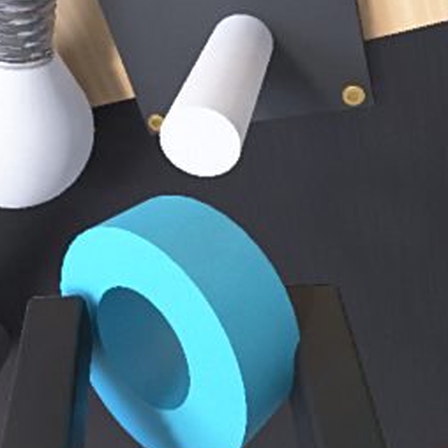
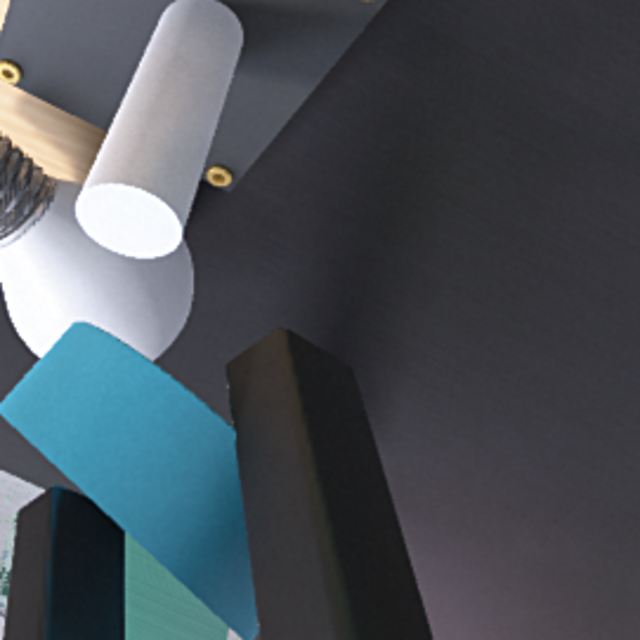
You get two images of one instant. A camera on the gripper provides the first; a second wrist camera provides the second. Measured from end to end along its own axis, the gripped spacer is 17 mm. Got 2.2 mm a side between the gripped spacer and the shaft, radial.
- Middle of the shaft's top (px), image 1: [199, 142]
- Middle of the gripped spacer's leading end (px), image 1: [198, 303]
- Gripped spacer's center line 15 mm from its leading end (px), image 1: [147, 341]
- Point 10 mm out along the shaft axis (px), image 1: [188, 167]
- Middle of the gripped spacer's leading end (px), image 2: [188, 424]
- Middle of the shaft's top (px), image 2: [127, 222]
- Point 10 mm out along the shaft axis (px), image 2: [110, 266]
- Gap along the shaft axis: 31 mm
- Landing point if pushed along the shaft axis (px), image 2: [229, 265]
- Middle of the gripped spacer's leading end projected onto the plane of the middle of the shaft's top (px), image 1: [228, 206]

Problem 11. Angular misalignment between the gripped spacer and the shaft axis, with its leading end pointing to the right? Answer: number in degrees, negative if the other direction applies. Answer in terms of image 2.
+22

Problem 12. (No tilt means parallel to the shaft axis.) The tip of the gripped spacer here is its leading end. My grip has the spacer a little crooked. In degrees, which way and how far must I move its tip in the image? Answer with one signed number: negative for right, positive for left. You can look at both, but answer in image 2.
22°

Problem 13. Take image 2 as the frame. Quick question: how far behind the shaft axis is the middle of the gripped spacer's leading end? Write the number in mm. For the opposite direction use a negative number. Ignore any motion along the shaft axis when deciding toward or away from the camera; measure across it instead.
+3

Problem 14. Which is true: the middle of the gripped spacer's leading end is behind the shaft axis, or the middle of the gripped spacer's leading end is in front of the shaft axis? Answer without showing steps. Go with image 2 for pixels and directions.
Behind

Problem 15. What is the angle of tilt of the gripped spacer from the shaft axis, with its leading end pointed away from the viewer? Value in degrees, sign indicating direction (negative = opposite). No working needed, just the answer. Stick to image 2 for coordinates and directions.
-18
